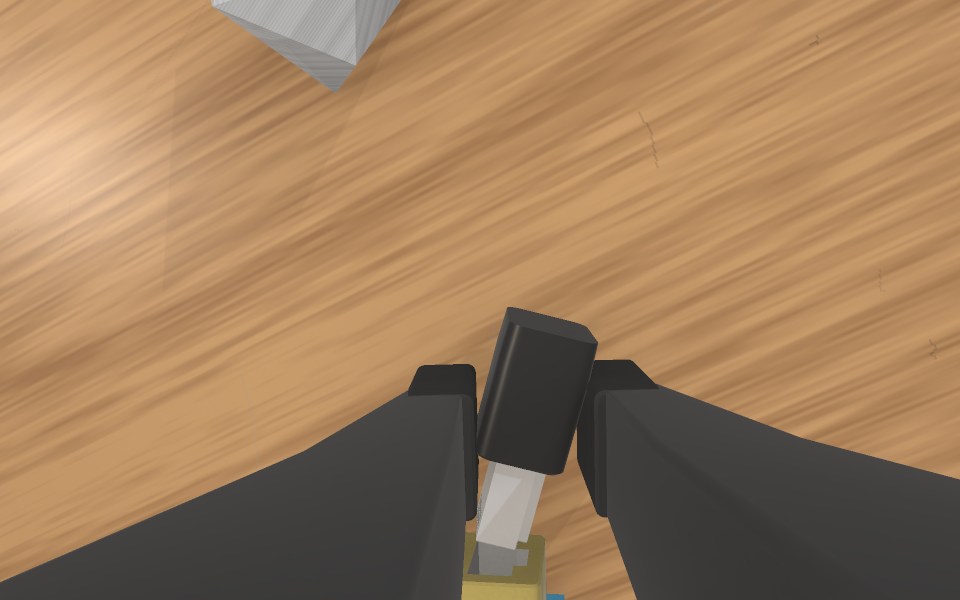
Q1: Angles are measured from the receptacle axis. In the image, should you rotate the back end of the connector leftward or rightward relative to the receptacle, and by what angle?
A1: Leftward, 16°
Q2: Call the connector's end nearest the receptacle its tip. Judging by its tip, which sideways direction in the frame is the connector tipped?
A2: Left
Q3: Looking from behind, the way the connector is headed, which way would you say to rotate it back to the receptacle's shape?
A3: Clockwise.
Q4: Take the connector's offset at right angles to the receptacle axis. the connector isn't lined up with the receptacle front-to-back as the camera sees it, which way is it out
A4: back, away from the camera
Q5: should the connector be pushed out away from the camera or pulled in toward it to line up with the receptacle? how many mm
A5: pulled in toward the camera, 1.1 mm
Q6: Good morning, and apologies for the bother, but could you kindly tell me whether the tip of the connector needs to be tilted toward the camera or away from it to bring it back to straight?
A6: Toward
